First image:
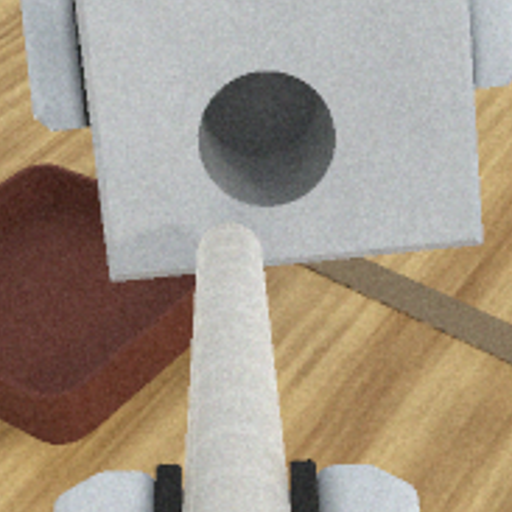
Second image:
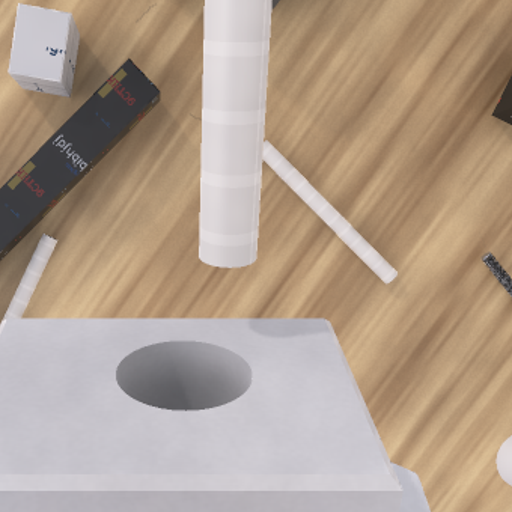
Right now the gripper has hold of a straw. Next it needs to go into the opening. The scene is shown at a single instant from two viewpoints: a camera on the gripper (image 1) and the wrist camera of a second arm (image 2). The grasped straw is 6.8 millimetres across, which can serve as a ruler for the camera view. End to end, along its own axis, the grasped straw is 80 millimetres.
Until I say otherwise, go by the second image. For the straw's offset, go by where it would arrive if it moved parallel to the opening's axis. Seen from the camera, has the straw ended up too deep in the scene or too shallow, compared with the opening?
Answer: Too deep
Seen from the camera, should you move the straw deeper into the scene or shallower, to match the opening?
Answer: Shallower
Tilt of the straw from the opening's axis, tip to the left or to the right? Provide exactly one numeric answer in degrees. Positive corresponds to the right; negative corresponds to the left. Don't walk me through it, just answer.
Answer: 0
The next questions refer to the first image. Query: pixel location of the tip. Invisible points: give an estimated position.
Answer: (229, 253)
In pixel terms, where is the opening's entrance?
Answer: (266, 139)
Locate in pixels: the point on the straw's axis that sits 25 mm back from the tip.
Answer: (231, 326)
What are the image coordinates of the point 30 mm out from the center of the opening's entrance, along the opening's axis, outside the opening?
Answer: (277, 199)
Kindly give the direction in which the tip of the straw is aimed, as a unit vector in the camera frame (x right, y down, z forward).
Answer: [-0.02, -0.24, 0.97]
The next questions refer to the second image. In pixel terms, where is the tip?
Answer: (227, 256)
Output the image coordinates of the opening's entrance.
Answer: (184, 372)
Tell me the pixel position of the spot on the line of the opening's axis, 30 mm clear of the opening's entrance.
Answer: (187, 97)
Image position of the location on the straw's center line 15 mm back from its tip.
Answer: (233, 127)
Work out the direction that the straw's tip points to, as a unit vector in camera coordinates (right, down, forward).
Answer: [0.00, 0.89, 0.46]
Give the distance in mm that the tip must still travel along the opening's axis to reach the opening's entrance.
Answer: 10.0 mm
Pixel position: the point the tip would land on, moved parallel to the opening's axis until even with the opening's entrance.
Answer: (224, 331)
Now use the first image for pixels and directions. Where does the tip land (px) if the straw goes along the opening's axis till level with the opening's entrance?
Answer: (228, 231)
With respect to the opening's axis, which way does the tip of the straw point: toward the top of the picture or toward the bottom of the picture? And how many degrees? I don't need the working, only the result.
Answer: 0°
